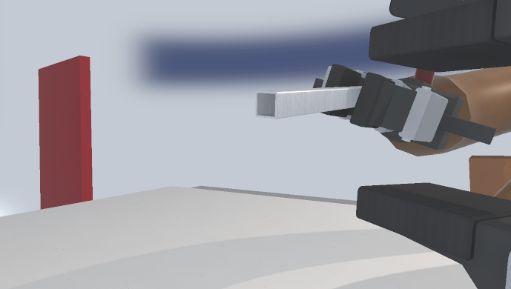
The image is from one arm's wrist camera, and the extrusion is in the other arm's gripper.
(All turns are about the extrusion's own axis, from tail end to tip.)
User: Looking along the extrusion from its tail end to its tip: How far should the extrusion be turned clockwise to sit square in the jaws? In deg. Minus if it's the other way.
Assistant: -13
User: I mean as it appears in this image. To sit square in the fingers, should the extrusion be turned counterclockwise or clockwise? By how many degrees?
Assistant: Clockwise, 13°
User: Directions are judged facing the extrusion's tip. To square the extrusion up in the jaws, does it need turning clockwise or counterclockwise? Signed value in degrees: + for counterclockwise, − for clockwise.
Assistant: -13
